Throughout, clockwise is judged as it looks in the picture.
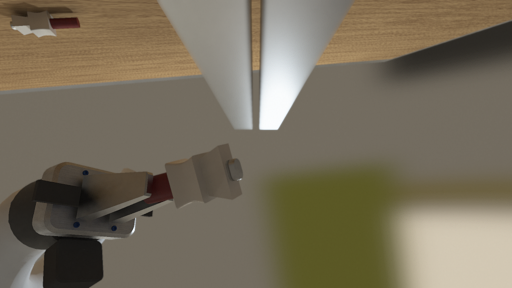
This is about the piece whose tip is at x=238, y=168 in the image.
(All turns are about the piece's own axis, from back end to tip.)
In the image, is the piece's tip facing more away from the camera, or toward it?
toward
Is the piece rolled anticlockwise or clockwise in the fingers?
anticlockwise
